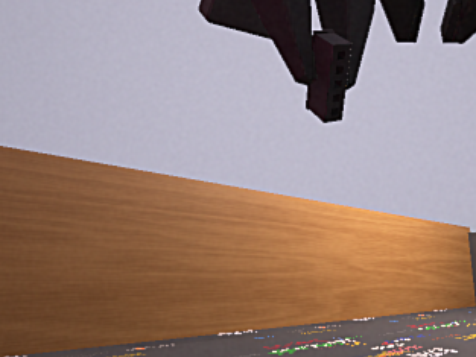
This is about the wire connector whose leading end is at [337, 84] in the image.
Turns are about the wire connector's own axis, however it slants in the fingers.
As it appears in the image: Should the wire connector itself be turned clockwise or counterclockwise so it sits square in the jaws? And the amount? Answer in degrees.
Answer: clockwise, 16 degrees
